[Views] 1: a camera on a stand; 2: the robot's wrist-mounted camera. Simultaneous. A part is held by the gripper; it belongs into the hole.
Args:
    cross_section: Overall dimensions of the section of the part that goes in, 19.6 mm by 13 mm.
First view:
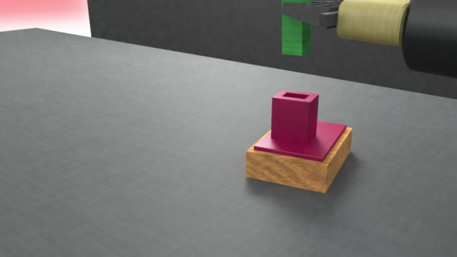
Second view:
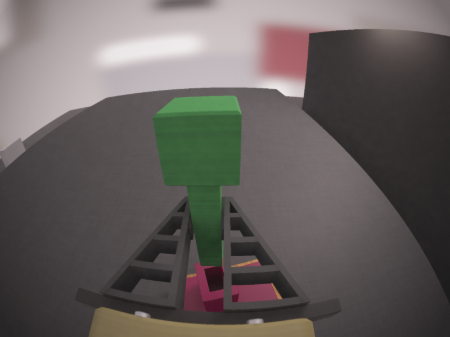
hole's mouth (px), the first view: [295, 95]
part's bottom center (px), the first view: [296, 53]
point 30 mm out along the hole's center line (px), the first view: [297, 61]
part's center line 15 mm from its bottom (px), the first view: [296, 35]
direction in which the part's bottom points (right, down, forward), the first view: [0.04, 0.95, 0.32]
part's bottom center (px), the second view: [212, 253]
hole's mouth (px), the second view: [215, 278]
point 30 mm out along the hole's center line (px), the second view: [213, 259]
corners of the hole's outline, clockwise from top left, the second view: [203, 268], [221, 265], [228, 287], [209, 292]
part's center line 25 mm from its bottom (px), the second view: [209, 227]
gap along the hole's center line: 37 mm
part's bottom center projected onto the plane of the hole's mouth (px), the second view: [214, 277]
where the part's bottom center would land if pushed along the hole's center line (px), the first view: [294, 95]

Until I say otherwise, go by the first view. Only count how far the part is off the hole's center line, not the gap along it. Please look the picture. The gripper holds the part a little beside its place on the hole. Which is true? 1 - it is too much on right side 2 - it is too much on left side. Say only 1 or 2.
2

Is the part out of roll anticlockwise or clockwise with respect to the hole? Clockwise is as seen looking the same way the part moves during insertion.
clockwise

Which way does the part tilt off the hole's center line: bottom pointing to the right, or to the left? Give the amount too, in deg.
2° right

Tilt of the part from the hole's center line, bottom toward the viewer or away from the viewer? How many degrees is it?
1° toward
